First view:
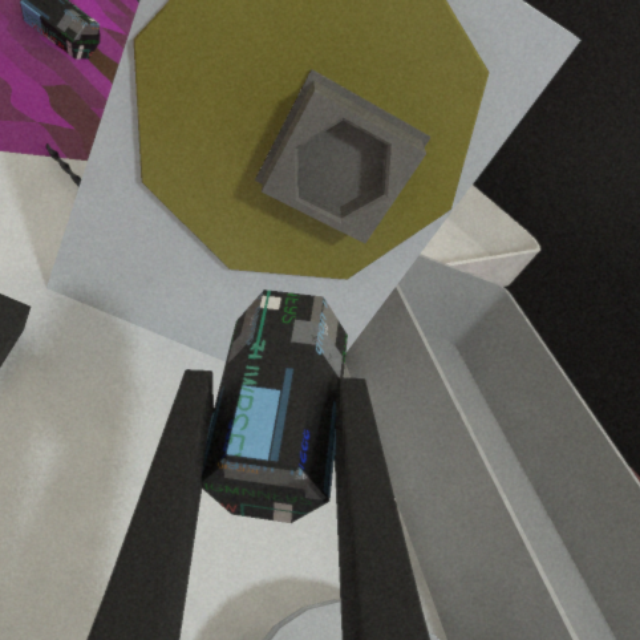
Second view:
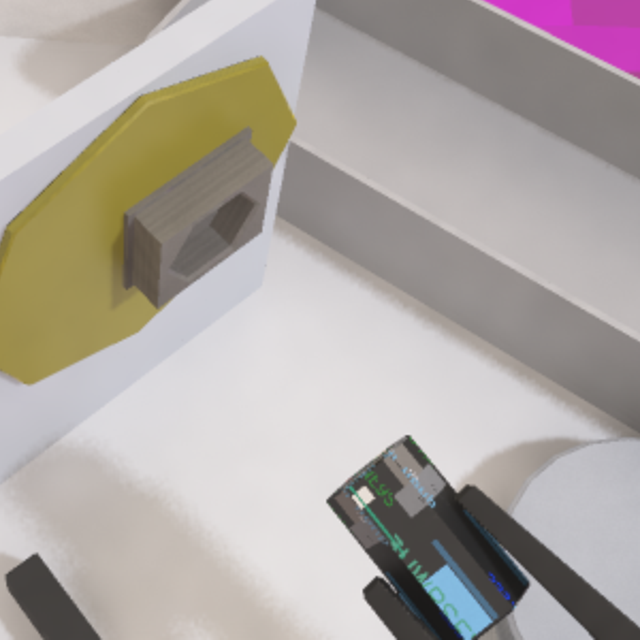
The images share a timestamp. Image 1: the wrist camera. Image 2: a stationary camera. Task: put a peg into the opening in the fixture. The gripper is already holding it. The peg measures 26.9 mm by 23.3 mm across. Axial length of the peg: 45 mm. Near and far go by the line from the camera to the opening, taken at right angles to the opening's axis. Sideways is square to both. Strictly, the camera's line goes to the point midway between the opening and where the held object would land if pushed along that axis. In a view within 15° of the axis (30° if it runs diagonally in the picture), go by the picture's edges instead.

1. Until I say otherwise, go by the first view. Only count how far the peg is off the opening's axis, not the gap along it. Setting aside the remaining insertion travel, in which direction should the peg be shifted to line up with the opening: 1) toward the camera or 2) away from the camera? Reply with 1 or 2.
1
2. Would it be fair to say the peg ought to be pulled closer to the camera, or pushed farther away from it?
pulled
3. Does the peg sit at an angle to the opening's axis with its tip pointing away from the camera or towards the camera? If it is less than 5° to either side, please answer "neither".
Towards
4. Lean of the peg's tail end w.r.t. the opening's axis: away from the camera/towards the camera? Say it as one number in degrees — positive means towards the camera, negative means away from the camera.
-11
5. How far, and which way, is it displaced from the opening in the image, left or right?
15.1 mm left
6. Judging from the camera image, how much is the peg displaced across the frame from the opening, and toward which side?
15.1 mm toward the left
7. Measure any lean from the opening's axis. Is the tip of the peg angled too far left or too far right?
Too far right
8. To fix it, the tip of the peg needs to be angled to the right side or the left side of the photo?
It needs to be angled to the left side.
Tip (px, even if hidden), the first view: (291, 326)
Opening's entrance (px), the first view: (341, 173)
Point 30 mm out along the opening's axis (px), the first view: (346, 217)
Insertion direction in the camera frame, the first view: [0.04, -0.65, 0.76]
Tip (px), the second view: (366, 466)
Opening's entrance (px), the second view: (214, 238)
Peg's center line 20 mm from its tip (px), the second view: (419, 532)
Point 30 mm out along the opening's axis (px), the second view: (292, 315)
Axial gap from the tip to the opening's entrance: 67.7 mm
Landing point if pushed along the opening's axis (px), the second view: (188, 283)
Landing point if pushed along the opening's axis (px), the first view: (294, 202)
